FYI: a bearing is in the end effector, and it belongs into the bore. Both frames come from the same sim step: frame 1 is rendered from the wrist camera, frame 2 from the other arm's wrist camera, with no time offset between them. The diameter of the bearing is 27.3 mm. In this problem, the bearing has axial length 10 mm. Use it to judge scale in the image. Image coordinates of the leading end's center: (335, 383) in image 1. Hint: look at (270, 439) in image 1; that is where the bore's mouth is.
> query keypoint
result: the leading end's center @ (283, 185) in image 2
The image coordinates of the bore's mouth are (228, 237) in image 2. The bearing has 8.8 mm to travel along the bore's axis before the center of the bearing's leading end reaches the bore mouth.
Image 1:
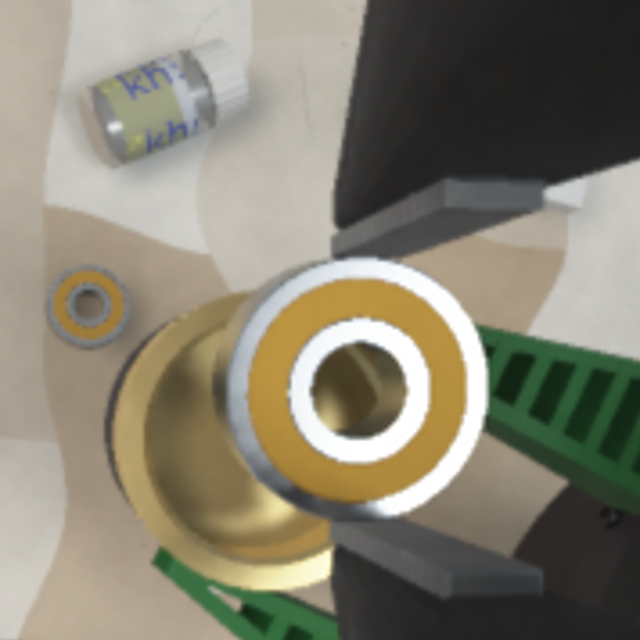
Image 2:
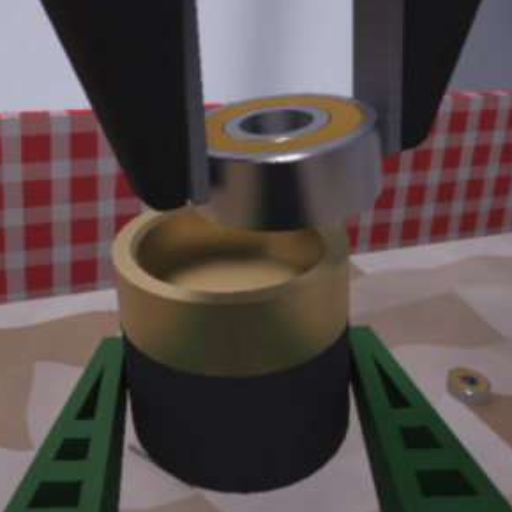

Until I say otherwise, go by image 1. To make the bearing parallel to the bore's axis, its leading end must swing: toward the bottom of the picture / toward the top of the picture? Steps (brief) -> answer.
Leading end at (335, 383)
10 mm back along its center line: (360, 391)
If it were straight, that would be at (361, 383)
The difference has a component of 8.0 px toward the bottom of the picture
At about 9.89 px/mm, that's 8.0 / 9.89 = 0.8 mm
Its rear end leans asin(0.8 / 10) = 5° that way, so its leading end points toward the top of the picture
Answer: down

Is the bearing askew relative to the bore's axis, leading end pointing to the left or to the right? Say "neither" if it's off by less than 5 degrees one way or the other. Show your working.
Leading end at (335, 383)
10 mm back along its center line: (360, 391)
If it were straight, that would be at (361, 383)
The difference has a component of 0.5 px to the left
At about 9.64 px/mm, that's 0.5 / 9.64 = 0.1 mm
Its rear end leans asin(0.1 / 10) = 1° that way, so its leading end points to the right
Answer: neither

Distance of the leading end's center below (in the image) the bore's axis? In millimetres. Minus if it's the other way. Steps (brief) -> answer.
Leading end at (335, 383), bore at (270, 439)
Gap along the axis ≈ 8.8 mm
Pushed straight in, it lands at (315, 383)
Its miss has a component of 55.7 px toward the top of the picture
Scale that way ≈ 8.52 px/mm
Offset = 55.7 / 8.52 = 6.5 mm
Answer: -6.5
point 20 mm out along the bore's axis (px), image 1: (312, 449)
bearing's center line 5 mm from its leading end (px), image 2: (279, 152)
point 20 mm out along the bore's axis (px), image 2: (220, 110)
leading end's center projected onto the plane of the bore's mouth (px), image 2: (285, 241)

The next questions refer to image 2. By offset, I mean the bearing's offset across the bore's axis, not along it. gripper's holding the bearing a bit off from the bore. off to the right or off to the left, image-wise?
to the right

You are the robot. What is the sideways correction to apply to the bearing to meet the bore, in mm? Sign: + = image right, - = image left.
-8.3 mm

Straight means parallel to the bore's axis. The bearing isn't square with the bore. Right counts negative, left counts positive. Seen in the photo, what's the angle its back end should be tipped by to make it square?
-4°

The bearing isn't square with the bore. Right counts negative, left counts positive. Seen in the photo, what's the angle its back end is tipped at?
4°

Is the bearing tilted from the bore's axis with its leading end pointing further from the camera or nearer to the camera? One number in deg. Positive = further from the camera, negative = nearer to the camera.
2

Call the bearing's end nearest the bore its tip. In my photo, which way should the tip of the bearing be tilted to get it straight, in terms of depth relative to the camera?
Toward the camera
